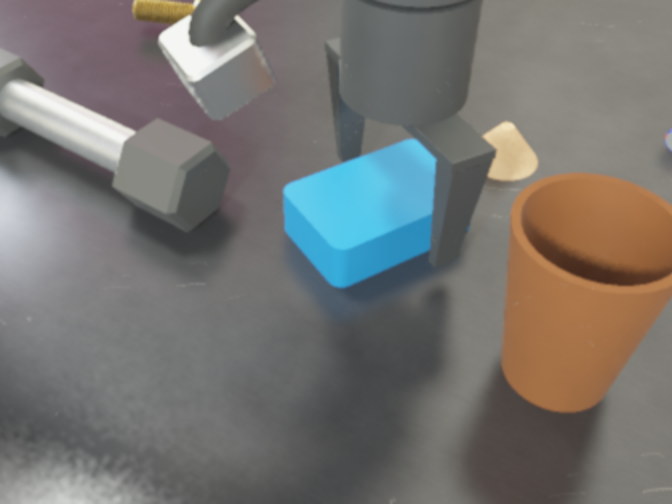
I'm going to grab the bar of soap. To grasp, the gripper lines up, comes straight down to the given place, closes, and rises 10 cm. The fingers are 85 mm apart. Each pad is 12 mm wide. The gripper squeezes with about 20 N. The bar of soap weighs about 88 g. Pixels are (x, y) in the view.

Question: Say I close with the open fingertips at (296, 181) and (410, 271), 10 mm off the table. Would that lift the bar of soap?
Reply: Yes
